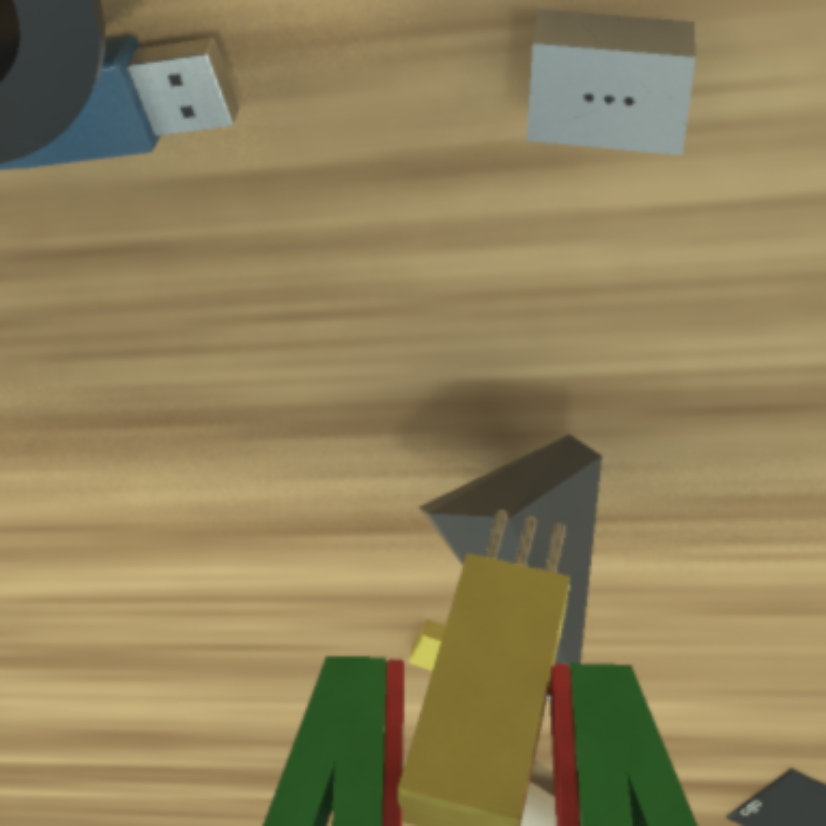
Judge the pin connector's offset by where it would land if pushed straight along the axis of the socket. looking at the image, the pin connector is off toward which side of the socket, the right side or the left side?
the left side
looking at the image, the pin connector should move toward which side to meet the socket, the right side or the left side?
the right side
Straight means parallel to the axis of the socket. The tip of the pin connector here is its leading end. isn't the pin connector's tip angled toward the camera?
no
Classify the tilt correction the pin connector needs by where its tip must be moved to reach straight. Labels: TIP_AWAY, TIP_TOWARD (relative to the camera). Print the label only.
TIP_TOWARD
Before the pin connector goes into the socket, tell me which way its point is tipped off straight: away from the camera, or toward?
Away
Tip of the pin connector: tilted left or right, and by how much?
Right by 6°
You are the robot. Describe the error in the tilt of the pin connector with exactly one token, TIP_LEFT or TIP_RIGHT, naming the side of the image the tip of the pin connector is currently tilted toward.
TIP_RIGHT
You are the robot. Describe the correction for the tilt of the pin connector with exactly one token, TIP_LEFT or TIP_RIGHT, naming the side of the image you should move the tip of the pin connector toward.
TIP_LEFT
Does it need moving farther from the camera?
Yes.
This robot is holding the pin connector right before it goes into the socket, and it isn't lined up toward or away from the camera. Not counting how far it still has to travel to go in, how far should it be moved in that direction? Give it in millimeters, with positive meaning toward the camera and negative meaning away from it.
-4.5 mm
